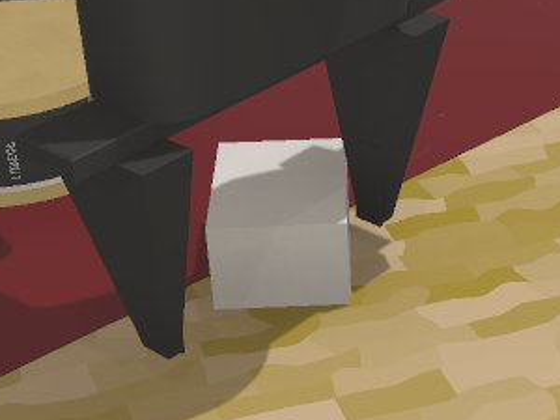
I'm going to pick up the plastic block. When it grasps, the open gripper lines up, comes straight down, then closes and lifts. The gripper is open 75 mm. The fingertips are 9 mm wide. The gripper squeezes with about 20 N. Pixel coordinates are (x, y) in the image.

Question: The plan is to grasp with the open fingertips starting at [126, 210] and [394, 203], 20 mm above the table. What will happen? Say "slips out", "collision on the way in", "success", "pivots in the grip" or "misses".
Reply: success
